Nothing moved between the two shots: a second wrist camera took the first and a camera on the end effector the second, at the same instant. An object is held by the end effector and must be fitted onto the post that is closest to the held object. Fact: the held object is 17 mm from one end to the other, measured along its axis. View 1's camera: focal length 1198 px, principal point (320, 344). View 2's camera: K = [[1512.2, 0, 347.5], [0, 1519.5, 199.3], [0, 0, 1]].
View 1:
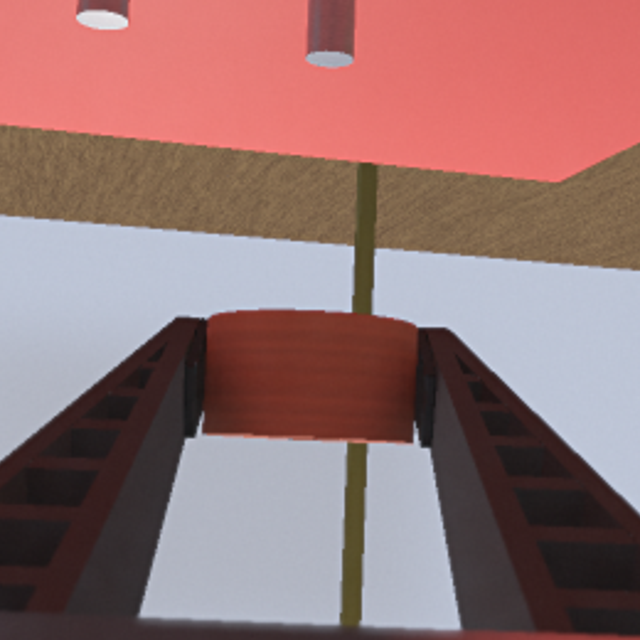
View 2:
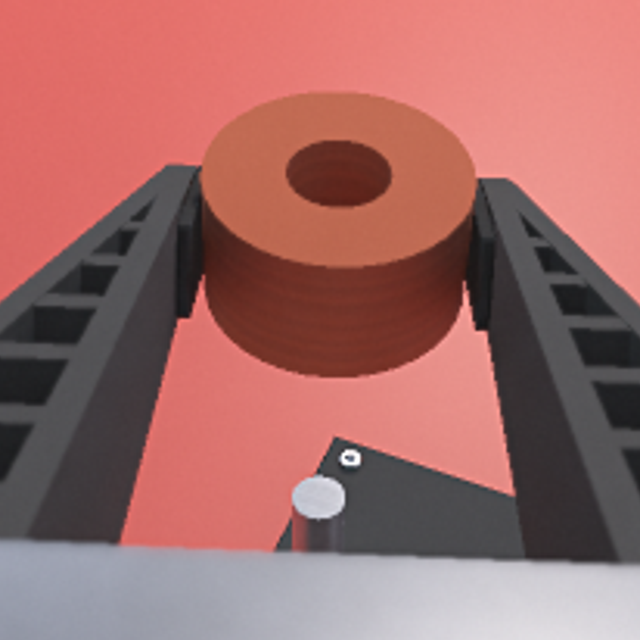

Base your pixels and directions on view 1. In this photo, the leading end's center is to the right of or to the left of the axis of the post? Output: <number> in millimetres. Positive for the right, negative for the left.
-0.8
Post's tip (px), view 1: (329, 59)
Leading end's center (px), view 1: (312, 322)
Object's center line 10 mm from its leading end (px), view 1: (309, 392)
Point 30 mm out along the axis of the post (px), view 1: (321, 261)
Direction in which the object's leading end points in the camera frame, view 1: [0.04, -0.99, 0.09]
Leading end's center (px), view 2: (334, 284)
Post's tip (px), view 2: (318, 497)
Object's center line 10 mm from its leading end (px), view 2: (337, 219)
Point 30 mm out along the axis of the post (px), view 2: (324, 338)
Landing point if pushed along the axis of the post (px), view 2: (325, 498)
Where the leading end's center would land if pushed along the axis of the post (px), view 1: (324, 58)
